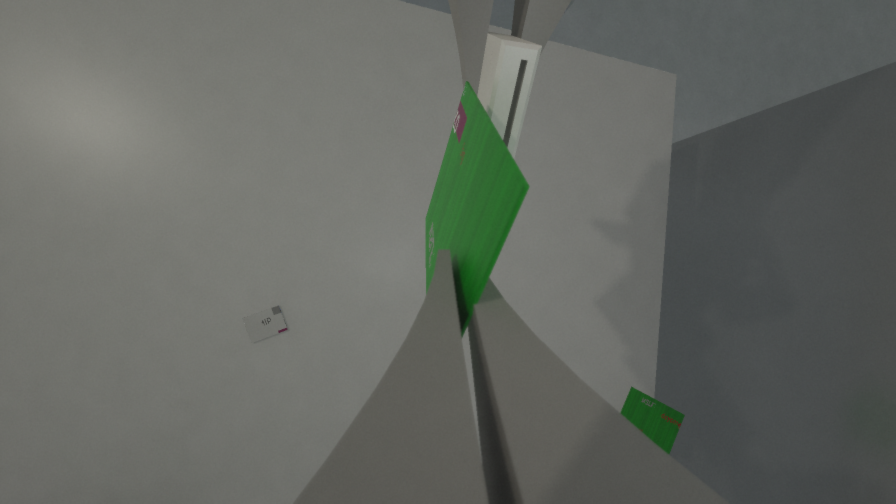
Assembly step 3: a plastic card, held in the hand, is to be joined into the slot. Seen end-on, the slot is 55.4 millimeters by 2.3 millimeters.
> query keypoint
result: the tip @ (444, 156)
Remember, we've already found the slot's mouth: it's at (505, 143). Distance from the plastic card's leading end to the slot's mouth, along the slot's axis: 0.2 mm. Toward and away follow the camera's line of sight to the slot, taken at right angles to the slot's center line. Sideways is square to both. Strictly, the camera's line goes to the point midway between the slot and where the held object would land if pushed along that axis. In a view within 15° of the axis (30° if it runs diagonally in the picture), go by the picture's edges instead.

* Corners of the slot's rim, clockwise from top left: (521, 59), (527, 60), (493, 209), (487, 209)
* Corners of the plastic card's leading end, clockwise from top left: (464, 85), (467, 85), (428, 215), (426, 215)
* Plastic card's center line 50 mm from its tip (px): (453, 222)
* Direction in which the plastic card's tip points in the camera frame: [-0.05, -0.56, 0.83]
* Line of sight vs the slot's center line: 21°
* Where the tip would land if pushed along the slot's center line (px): (444, 156)
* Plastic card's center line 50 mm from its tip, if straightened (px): (453, 222)
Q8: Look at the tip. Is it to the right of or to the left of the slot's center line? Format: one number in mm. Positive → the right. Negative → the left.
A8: -22.6
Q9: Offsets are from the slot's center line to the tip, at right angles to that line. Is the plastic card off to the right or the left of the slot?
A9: It's off to the left.
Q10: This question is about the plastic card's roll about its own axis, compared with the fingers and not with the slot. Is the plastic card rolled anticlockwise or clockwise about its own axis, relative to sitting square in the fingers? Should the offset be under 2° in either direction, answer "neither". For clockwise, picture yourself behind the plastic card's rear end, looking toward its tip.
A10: Clockwise
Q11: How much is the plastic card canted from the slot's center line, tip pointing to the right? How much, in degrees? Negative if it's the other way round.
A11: 0
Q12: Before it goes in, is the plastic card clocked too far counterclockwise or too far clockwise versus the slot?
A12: clockwise
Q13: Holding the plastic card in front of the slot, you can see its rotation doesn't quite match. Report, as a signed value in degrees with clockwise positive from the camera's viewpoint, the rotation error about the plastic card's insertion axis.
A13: +8 degrees
